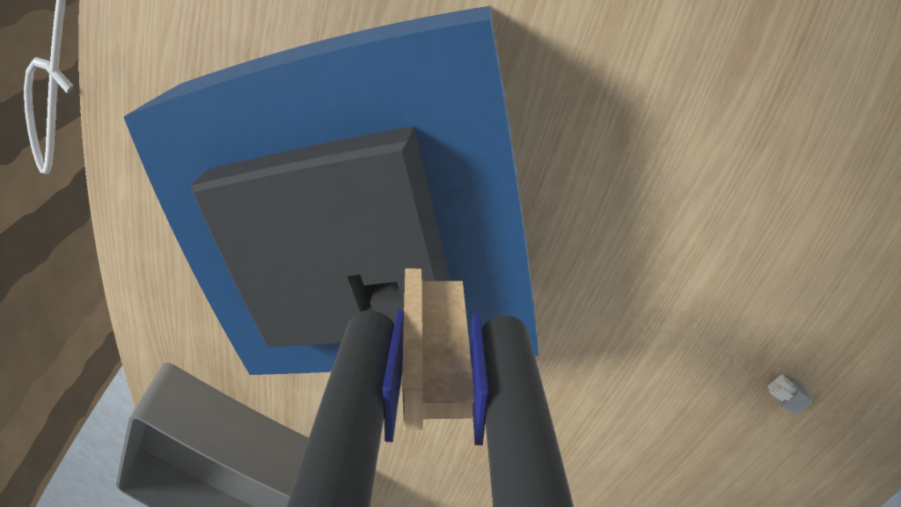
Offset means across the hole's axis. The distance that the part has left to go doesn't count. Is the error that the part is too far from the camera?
No
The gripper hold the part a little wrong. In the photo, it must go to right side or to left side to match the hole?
Left side
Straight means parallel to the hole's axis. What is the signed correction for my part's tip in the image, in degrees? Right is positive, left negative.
7.6°
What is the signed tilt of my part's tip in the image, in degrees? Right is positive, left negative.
-7.6°
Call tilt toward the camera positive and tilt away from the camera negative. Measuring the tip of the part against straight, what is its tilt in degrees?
+1.7°
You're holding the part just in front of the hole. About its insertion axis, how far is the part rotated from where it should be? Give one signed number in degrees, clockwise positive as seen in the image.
+13.6°
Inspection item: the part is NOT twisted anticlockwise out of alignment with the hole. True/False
True
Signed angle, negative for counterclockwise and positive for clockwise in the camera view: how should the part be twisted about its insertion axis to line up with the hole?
-13.6°
